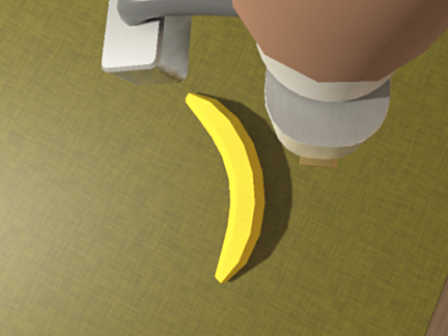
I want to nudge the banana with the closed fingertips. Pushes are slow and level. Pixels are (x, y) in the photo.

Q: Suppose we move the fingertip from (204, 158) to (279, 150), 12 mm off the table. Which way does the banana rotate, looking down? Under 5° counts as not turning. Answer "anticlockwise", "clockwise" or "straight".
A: clockwise

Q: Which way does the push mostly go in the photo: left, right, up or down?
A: right
